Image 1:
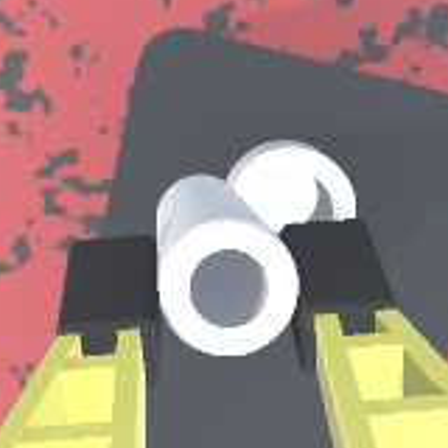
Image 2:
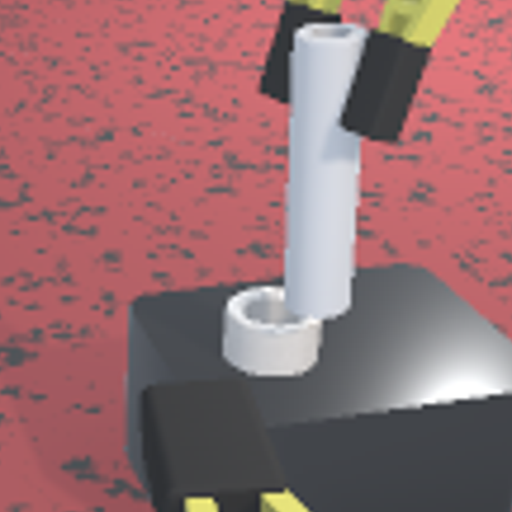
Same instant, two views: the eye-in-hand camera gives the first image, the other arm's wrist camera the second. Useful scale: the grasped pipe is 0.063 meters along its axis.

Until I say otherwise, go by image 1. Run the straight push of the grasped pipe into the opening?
Not yet. Swing the grasped pipe's tail end 3 deg down in the image, pivoting on its tip. Shift the grasped pipe 15.9 mm right and 0.5 mm down in the image. Then guide it straight in.
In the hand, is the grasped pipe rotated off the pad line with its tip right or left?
Left
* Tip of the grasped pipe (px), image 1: (201, 220)
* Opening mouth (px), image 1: (290, 213)
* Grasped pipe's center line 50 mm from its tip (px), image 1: (221, 269)
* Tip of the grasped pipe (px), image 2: (316, 303)
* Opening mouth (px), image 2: (274, 308)
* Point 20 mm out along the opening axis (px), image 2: (282, 233)
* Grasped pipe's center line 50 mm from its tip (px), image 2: (327, 92)
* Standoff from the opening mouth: 8.7 mm
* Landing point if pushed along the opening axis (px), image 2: (312, 336)
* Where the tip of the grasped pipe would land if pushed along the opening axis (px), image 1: (200, 211)
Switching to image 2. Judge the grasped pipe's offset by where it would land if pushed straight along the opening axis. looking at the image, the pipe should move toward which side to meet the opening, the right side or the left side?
the left side
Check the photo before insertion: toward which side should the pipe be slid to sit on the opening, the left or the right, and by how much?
The left, 9.7 mm
